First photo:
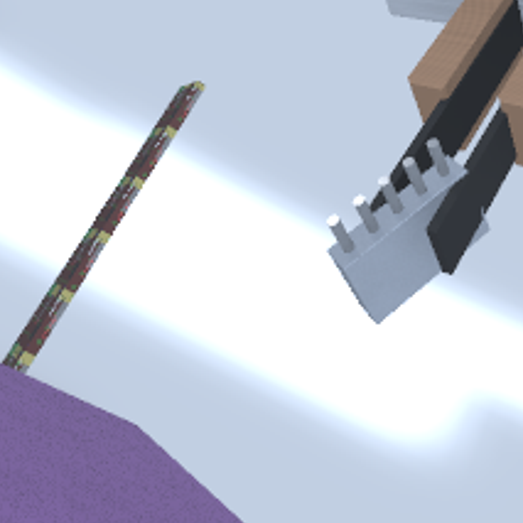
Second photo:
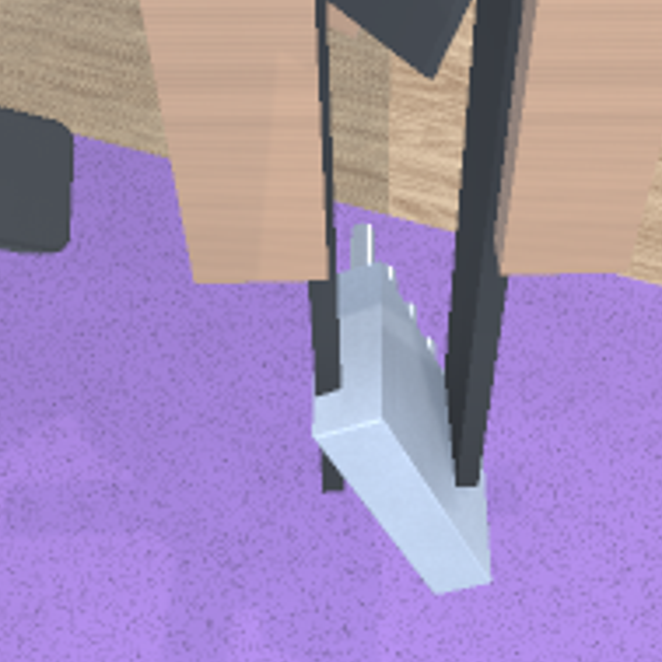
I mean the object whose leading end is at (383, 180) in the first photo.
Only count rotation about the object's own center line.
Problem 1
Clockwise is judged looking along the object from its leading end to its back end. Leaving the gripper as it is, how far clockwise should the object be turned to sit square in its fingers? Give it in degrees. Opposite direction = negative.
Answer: -23
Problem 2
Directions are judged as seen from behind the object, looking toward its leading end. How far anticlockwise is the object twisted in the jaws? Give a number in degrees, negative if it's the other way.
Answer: 23
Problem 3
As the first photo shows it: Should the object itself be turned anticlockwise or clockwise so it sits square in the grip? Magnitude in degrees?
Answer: Anticlockwise, 23 deg
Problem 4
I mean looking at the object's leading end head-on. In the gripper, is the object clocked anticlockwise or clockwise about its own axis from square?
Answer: Clockwise
